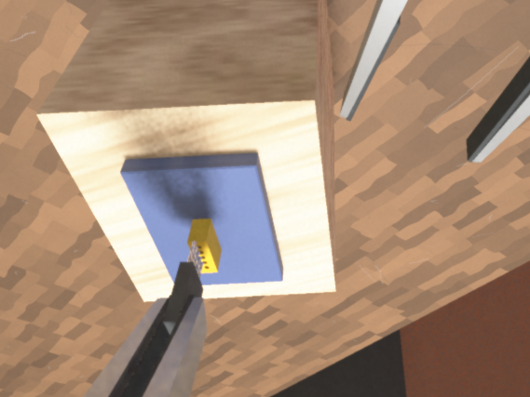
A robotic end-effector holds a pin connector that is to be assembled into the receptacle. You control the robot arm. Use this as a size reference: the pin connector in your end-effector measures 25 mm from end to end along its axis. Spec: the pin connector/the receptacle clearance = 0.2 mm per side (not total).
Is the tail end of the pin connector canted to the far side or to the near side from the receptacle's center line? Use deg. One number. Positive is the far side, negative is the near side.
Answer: 1.8
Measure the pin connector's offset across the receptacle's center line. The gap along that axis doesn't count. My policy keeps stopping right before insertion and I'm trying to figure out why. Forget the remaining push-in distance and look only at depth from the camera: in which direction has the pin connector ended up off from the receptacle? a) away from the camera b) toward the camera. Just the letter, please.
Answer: b
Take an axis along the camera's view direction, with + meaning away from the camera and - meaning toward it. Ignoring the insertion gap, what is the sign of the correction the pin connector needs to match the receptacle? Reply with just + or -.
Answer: +
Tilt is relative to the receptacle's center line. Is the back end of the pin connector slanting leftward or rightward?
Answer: It slants leftward.
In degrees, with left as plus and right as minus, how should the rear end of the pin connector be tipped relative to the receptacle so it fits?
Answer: -1.8°
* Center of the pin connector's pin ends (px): x=198, y=252
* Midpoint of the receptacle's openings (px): x=202, y=257
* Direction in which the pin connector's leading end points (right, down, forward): [0.00, -0.69, 0.73]
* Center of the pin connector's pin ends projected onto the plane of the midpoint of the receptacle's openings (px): x=200, y=244
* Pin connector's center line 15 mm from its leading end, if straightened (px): x=187, y=300
